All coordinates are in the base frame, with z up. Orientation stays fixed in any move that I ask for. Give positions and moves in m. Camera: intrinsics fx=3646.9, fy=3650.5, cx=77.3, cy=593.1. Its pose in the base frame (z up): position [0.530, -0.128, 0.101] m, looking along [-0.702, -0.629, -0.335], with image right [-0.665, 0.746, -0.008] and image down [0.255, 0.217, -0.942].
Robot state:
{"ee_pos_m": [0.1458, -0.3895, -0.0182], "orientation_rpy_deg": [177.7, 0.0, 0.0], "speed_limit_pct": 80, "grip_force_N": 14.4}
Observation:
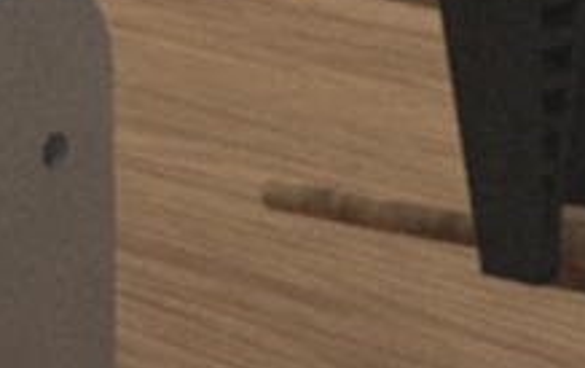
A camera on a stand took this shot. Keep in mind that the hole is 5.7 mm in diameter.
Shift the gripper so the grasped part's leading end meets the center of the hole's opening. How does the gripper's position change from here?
[-0.0003, -0.0404, 0.0001]

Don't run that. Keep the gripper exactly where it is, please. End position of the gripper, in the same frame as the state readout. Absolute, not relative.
[0.1458, -0.3895, -0.0182]
